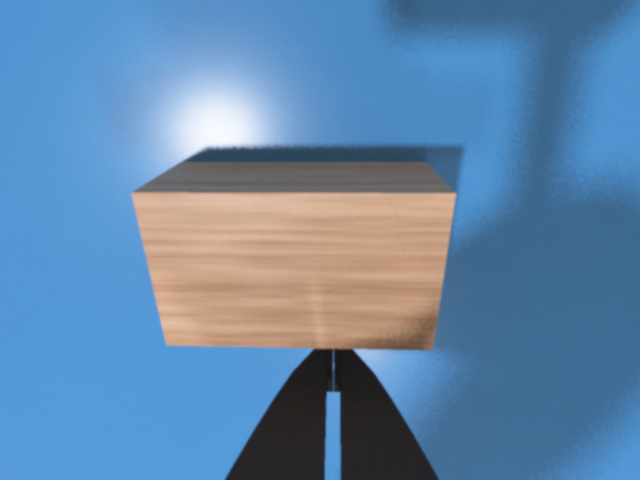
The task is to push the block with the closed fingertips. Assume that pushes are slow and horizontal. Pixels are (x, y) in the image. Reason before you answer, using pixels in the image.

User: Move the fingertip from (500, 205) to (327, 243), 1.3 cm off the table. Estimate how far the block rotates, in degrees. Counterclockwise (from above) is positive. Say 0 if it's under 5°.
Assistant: Center of mass: (299, 251)
The line of the push goes through the center of mass.
That leaves almost no lever to turn it.
Answer: 0
